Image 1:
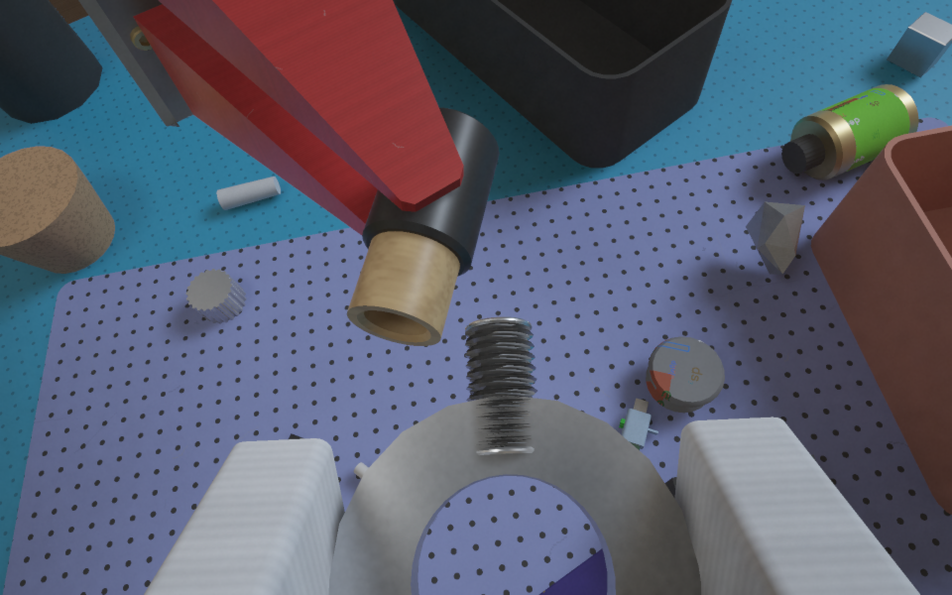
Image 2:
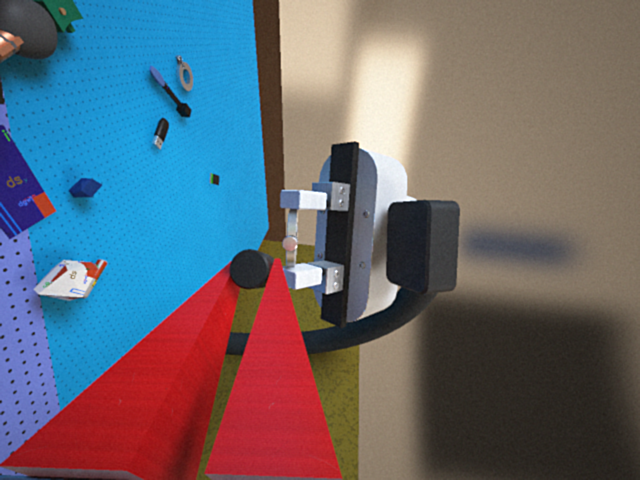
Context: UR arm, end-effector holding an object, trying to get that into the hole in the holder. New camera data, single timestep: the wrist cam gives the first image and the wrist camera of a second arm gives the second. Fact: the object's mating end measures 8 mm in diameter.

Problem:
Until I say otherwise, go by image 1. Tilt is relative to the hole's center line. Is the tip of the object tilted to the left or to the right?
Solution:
The tip is tilted to the left.
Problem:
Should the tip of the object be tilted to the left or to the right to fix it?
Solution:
The tip should be tilted to the right.
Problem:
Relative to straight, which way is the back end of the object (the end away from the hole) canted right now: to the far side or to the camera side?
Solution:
Far side
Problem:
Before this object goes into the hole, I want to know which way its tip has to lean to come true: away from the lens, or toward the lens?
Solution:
Away from the lens
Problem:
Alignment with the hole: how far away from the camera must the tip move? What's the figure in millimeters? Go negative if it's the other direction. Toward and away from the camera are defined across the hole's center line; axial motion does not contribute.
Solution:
13
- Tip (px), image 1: (498, 326)
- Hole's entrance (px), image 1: (394, 327)
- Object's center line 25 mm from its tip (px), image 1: (511, 563)
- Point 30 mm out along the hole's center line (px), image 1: (322, 565)
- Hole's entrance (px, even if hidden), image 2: (267, 271)
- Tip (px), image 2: (289, 243)
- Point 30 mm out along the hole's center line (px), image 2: (278, 272)
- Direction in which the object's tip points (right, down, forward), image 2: [0.04, 0.12, -0.99]
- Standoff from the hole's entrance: 1 mm
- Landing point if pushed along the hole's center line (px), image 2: (289, 243)
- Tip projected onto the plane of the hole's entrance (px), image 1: (500, 317)
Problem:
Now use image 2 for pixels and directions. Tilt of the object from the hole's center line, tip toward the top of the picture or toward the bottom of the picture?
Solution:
Down
